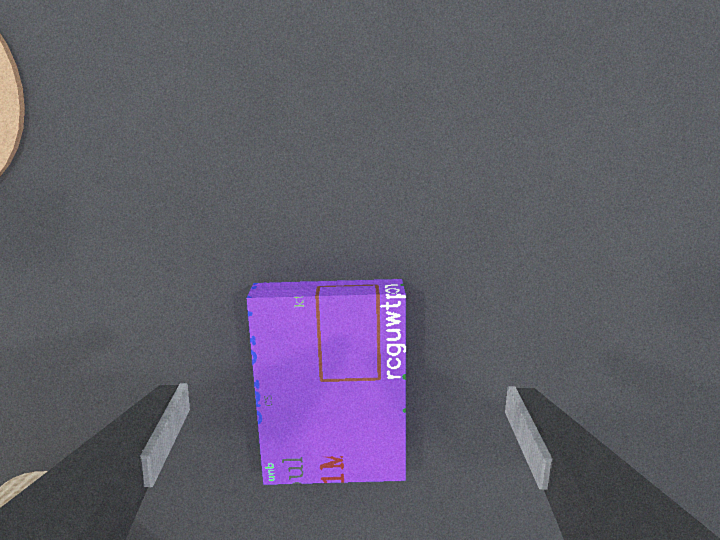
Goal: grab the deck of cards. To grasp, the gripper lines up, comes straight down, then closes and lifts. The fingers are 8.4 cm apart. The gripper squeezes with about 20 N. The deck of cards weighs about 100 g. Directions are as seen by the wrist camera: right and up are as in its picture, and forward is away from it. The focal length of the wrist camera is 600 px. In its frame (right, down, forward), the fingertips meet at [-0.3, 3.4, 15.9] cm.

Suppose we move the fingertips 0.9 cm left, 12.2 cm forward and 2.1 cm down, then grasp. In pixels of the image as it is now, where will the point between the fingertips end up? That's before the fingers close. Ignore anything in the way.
[333, 387]

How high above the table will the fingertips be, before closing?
1.1 cm

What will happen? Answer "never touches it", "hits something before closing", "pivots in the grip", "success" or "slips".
success

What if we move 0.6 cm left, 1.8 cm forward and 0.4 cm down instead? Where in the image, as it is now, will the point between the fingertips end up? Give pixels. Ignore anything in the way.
[327, 398]

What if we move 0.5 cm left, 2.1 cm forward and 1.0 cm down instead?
[332, 416]
